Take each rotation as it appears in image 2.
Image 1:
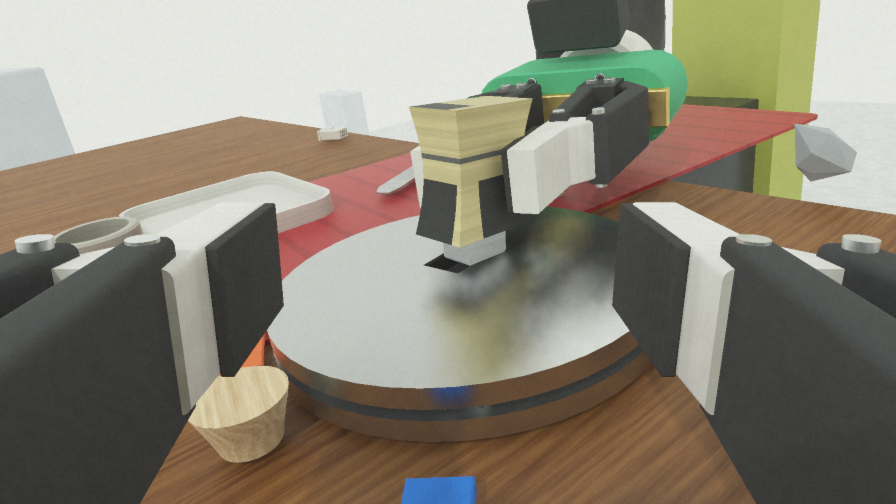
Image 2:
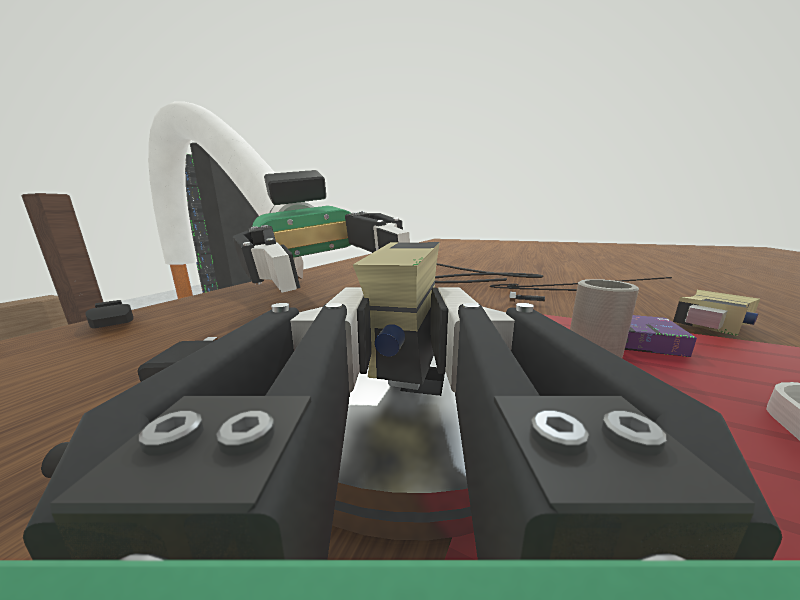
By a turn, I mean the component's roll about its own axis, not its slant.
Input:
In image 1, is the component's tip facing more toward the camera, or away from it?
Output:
Away
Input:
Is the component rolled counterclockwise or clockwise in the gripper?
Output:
Clockwise
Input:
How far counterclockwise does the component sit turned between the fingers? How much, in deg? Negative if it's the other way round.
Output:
-17
